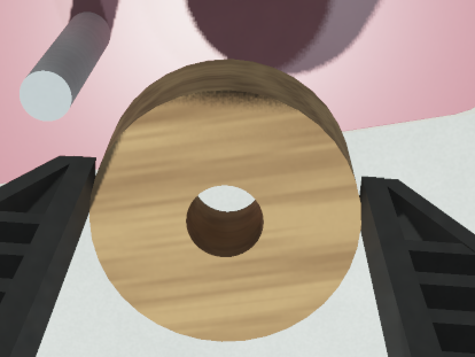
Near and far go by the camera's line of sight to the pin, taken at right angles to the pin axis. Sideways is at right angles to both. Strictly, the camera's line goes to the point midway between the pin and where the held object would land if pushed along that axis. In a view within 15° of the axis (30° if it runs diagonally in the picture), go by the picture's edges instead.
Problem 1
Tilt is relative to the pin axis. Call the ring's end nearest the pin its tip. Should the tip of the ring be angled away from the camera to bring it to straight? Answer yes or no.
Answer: no

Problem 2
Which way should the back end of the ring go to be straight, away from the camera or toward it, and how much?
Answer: Away from the camera, 2.9 degrees.

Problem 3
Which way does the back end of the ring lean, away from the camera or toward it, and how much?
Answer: Toward the camera, 2.9 degrees.

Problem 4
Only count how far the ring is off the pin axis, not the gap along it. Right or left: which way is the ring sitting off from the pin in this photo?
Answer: right

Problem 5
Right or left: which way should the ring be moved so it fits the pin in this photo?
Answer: left

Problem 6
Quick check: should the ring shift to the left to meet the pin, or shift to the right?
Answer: It should shift to the left.
